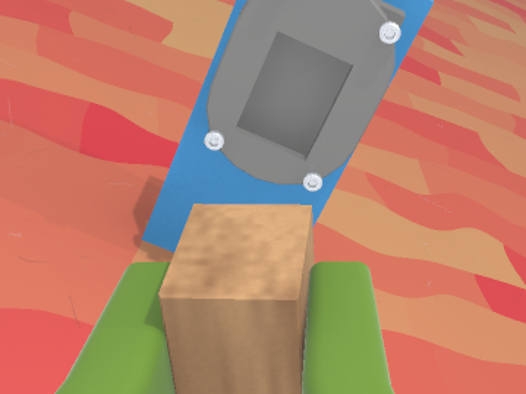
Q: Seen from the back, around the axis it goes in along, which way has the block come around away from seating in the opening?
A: Counterclockwise
